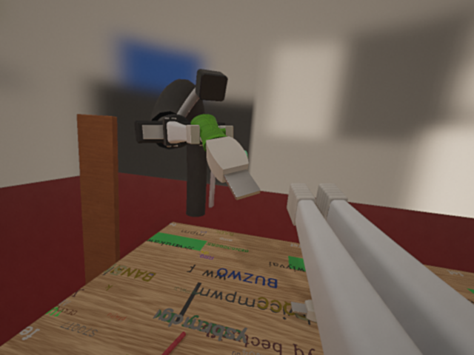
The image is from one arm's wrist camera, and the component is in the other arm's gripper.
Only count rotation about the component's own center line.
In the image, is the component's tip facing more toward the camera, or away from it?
Toward

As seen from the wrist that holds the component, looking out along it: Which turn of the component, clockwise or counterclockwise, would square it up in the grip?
Counterclockwise
